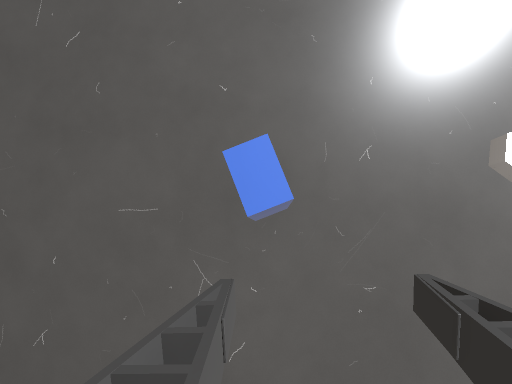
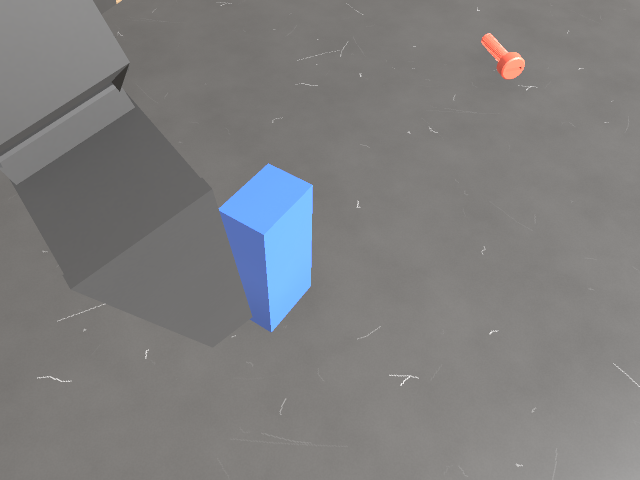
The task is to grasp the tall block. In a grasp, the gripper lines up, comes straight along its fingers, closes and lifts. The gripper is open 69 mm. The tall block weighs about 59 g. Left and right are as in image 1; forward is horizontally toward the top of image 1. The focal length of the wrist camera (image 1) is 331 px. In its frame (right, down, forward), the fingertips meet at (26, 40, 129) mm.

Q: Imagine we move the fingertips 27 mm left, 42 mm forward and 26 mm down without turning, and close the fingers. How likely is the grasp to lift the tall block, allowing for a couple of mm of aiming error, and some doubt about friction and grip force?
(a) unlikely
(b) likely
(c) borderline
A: a

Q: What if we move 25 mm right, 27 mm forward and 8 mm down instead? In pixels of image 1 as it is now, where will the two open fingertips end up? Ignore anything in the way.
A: (296, 227) and (463, 221)

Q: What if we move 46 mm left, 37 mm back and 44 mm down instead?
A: (157, 351) and (289, 349)

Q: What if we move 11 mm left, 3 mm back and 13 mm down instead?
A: (213, 296) and (374, 293)

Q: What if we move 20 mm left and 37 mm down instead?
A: (205, 281) and (341, 278)

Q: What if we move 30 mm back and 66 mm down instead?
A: (247, 327) and (367, 325)

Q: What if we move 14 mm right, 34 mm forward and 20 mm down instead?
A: (270, 212) and (421, 206)

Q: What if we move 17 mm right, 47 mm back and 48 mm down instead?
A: (278, 370) and (413, 369)

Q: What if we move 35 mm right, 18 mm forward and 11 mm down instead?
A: (318, 248) and (484, 243)
